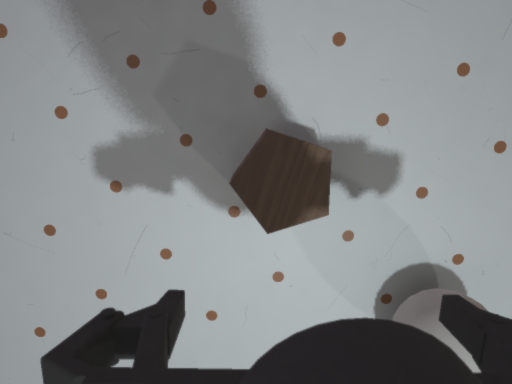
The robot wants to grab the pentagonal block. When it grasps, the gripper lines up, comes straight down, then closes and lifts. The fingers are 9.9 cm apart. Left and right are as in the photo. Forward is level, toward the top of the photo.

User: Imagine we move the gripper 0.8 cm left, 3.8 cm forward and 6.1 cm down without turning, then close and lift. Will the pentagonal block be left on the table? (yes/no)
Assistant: yes

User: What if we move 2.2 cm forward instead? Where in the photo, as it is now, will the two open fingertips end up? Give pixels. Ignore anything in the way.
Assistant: (182, 250) and (447, 255)

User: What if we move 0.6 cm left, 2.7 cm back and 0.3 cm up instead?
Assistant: (171, 370) and (422, 374)

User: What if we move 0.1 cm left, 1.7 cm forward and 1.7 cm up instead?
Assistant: (169, 283) and (472, 288)

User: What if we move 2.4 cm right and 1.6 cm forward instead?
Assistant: (248, 265) and (509, 269)
